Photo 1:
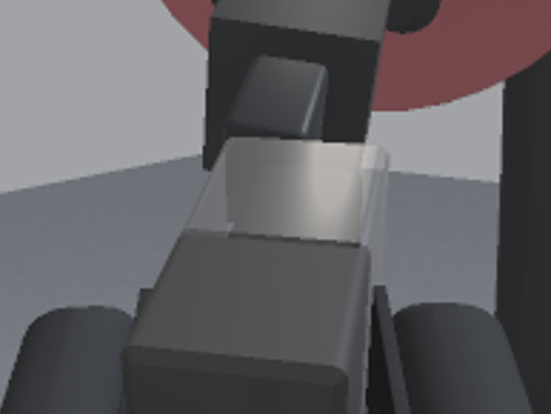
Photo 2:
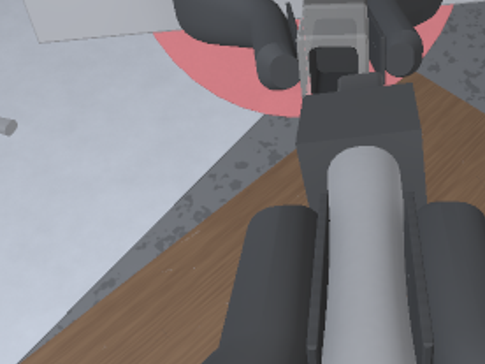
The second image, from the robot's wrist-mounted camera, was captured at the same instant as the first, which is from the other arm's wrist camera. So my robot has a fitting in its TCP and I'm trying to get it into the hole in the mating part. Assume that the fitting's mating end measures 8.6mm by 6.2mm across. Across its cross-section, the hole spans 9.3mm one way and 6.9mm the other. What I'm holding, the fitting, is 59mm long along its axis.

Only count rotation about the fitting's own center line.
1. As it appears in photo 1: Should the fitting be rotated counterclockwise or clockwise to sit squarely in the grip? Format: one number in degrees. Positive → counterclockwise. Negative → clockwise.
6

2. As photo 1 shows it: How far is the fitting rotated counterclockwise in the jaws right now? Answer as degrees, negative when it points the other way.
-6

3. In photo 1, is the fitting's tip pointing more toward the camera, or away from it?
Toward

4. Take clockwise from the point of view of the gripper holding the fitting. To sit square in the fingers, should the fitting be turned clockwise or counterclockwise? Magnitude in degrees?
Clockwise, 6 degrees
